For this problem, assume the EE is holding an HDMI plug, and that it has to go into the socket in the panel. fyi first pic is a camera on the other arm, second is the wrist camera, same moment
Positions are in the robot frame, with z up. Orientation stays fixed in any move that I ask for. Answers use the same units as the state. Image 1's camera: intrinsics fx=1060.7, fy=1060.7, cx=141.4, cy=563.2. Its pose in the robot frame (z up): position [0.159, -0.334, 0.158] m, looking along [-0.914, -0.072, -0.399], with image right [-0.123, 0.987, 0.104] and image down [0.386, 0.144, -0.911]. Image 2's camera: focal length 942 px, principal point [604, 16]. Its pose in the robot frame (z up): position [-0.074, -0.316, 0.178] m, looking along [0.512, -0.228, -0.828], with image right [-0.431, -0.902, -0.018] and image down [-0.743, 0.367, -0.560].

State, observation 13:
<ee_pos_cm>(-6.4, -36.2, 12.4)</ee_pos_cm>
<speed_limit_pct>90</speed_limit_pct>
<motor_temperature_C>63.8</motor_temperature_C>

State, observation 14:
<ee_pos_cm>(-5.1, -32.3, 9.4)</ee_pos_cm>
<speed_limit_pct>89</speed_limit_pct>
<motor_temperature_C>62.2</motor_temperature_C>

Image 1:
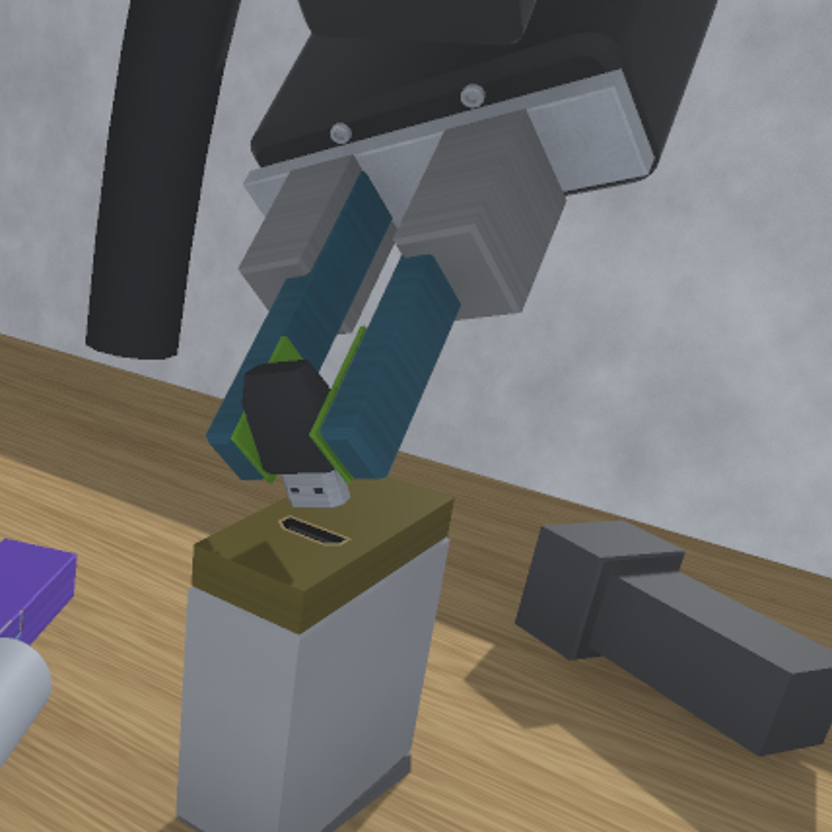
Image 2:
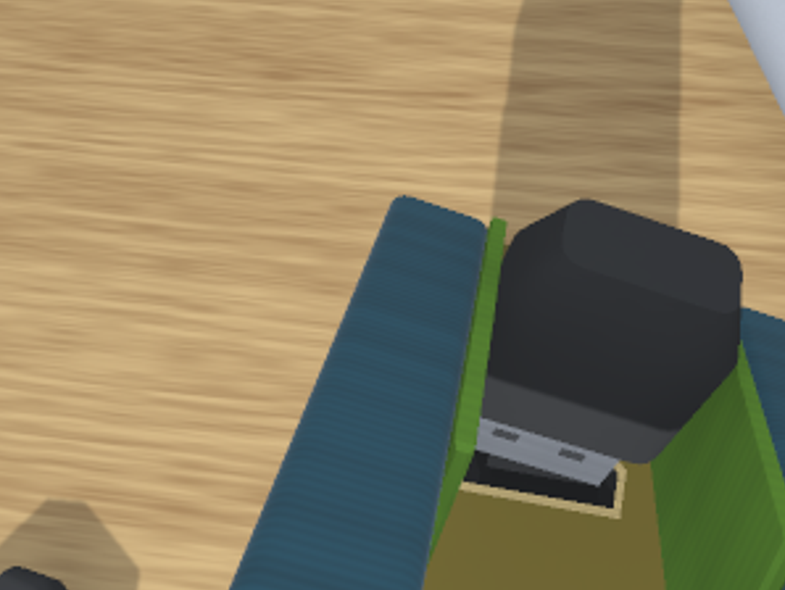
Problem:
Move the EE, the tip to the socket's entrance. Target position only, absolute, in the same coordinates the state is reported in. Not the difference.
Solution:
(-5.2, -32.3, 8.7)

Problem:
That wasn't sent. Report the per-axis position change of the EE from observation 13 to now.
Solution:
(1.3, 3.9, -3.0)
